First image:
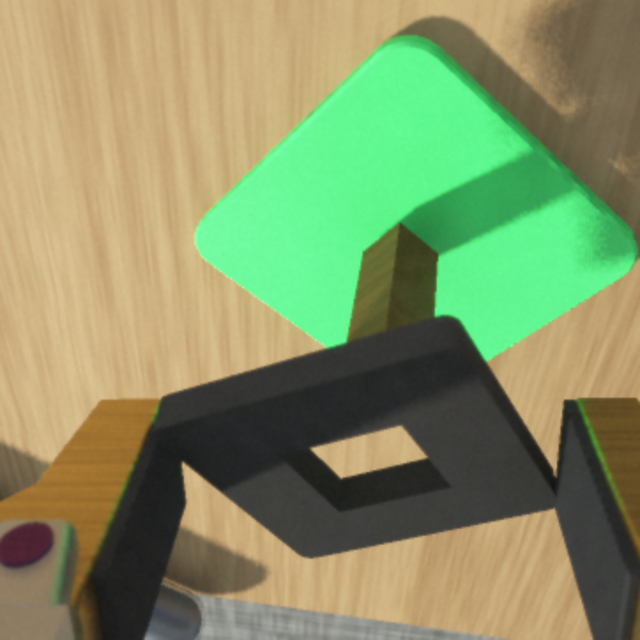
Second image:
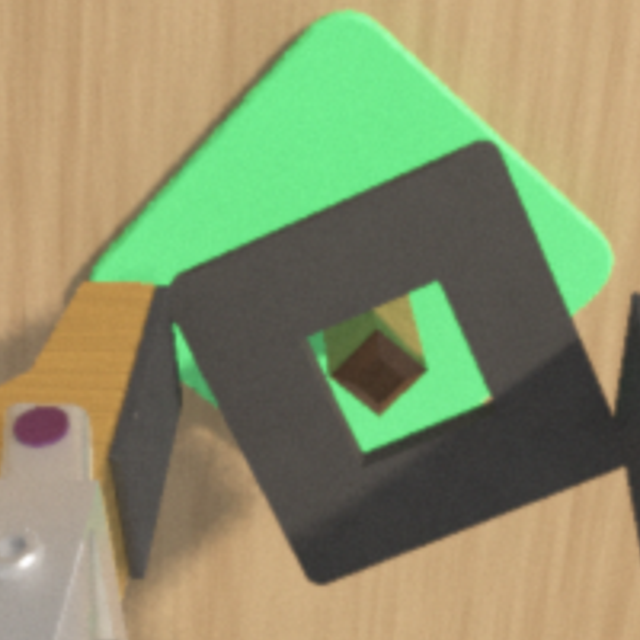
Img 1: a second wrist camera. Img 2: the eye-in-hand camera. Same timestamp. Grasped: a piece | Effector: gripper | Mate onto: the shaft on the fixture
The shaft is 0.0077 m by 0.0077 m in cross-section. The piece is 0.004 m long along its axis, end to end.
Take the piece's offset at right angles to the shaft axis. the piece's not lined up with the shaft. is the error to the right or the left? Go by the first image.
to the left
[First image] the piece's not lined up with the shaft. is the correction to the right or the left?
to the right
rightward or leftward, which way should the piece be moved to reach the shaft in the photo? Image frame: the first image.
rightward
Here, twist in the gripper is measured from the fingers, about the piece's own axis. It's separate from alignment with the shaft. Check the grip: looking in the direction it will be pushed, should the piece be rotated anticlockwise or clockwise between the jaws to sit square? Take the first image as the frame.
It should be rotated clockwise between the jaws.
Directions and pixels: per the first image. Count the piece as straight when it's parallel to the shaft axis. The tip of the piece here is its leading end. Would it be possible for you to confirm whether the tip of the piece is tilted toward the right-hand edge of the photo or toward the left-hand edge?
It is tilted toward the left-hand edge.
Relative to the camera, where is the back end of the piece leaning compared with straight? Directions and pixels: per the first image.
Away from the camera
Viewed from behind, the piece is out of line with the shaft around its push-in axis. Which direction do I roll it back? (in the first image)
Counterclockwise
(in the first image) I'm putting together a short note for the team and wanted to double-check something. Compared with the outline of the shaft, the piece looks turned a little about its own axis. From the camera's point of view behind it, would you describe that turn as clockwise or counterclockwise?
Clockwise
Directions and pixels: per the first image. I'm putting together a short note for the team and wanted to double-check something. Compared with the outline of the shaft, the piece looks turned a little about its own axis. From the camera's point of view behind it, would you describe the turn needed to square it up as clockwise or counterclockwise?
Counterclockwise
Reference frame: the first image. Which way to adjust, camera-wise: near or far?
Near.
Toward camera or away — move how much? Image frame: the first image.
5 mm toward the camera.
